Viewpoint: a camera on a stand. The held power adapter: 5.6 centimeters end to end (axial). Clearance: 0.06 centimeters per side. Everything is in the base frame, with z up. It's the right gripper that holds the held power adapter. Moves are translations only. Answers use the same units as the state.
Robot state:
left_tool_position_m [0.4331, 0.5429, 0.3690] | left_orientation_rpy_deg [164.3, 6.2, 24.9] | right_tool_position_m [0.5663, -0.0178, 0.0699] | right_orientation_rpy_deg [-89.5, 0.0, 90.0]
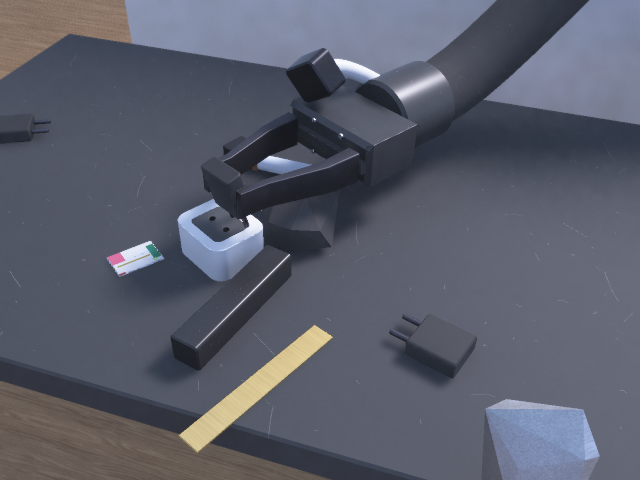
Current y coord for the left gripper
0.5429 m
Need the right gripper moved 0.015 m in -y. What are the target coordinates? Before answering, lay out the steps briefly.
Now at [0.5663, -0.0178, 0.0699]
Move by [0.0000, -0.0150, 0.0000]
x: 0.5663 + 0.0000 = 0.5663
y: -0.0178 - 0.0150 = -0.0328
z: 0.0699 + 0.0000 = 0.0699
Final answer: [0.5663, -0.0328, 0.0699]
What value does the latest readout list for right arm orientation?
[-89.5, 0.0, 90.0]
